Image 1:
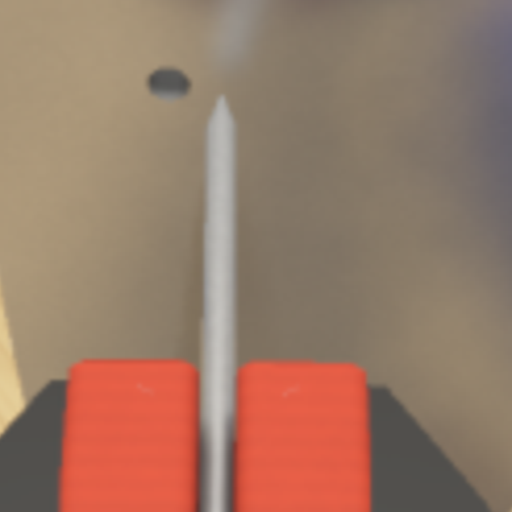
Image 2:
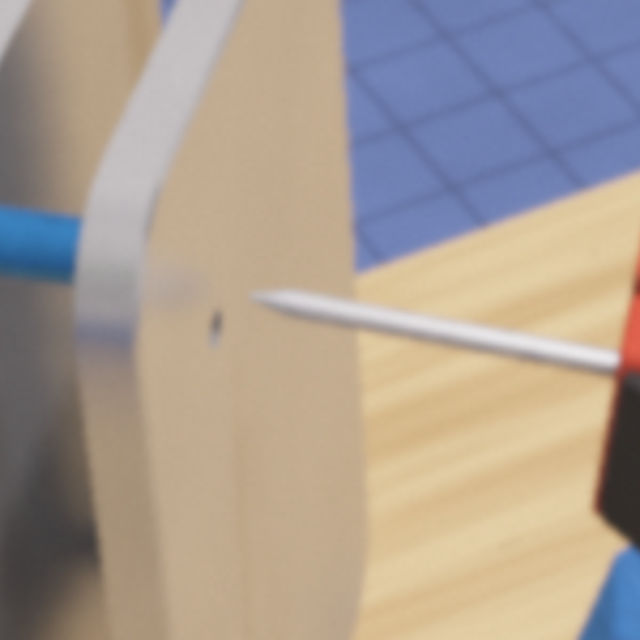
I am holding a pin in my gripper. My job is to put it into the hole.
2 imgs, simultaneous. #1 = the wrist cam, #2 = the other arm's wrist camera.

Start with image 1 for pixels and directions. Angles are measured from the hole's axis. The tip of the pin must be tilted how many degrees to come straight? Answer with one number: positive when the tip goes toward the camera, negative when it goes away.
-7°

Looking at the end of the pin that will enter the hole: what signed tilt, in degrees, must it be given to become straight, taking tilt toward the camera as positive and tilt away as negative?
-7°

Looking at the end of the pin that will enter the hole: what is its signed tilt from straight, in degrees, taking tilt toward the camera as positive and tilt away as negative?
7°

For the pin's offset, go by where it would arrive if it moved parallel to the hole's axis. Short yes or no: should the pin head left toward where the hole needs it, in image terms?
Yes

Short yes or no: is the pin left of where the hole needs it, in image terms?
No

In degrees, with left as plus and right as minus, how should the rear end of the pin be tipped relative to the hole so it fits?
+4°

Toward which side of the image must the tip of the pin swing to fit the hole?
Right

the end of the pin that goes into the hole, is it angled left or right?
left

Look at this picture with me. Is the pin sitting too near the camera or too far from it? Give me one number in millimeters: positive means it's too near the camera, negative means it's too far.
+0.6 mm
